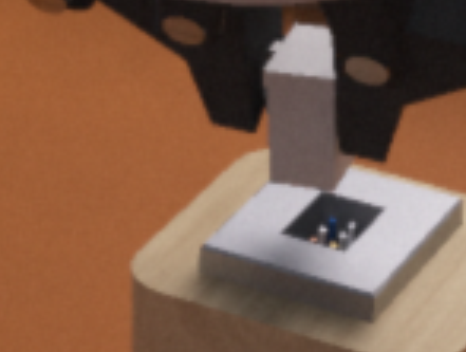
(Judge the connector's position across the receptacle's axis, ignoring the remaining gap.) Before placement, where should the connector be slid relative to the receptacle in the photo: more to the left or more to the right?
It should be slid more to the right.

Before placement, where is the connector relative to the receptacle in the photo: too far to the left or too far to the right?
It's too far to the left.

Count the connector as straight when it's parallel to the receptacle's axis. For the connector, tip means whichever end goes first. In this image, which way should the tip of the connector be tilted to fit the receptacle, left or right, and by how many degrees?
Left, 2.8 degrees

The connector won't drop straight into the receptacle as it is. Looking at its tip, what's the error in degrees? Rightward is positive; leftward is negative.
+2.8°

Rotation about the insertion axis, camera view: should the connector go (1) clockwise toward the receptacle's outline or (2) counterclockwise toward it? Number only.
1

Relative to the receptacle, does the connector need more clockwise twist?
Yes.

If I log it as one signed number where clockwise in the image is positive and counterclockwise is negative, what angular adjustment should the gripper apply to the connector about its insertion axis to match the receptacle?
9.4°

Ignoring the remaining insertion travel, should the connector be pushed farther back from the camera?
Yes.

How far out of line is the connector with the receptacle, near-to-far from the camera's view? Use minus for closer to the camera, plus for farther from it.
-3 mm
